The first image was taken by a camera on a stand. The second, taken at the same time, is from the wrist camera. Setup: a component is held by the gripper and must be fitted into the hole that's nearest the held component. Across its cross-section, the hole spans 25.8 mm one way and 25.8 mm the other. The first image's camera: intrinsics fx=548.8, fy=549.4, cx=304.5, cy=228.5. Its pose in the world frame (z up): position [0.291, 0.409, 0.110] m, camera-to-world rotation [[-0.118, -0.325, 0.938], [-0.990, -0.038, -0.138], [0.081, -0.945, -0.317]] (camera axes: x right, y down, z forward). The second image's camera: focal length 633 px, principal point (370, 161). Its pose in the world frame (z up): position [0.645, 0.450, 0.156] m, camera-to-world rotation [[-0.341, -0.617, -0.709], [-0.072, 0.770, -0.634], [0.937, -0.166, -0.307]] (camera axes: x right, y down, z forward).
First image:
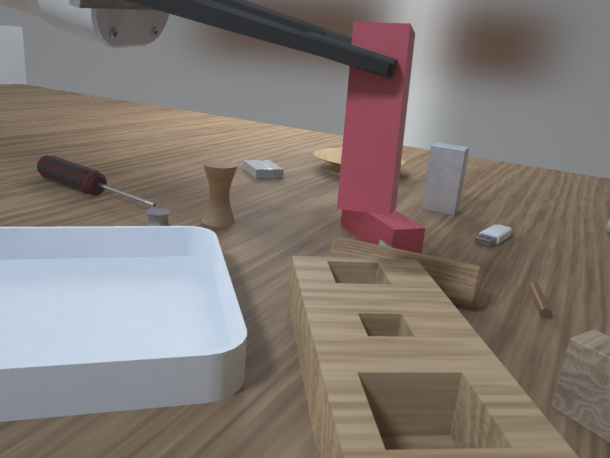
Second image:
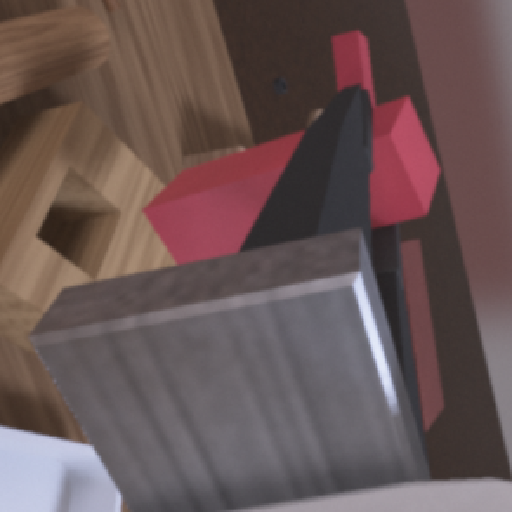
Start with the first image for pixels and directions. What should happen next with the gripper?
Swing the component's tail end 8 degrees to the near side, pivoting on its tip. Turn it 23 degrees counterclockwise, as seen from its tail end. Move the component 6 mm to the far side. Then guide it straight in.
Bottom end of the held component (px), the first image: (367, 208)
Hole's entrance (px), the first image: (358, 272)
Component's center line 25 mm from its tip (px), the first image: (373, 152)
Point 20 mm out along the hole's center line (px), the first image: (362, 232)
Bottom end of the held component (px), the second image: (182, 220)
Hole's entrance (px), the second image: (82, 223)
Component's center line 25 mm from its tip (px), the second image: (250, 201)
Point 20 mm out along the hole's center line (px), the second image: (135, 214)
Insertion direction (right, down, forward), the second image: [-0.94, 0.17, 0.31]
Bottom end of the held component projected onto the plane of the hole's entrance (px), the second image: (93, 235)
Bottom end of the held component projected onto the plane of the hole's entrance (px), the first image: (358, 277)
